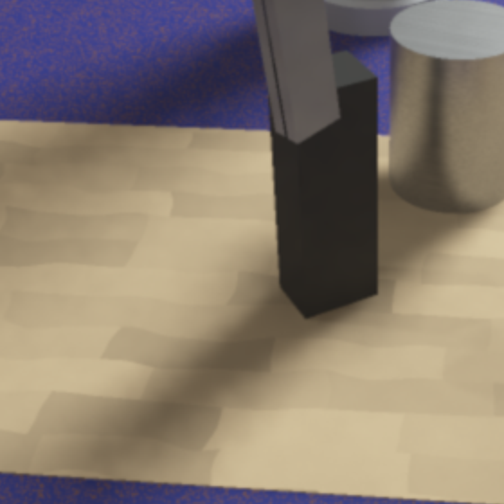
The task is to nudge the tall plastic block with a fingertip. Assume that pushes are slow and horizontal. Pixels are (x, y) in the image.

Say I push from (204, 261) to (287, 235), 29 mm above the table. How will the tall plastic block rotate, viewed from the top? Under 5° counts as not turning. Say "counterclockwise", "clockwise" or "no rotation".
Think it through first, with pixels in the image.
In the image, it goes mostly right.
The center of mass is at (325, 189). Projected to the push's height, it's at (326, 235).
The push's line passes above the center of mass.
Pushing right, above the center of mass, turns it clockwise.
Answer: clockwise
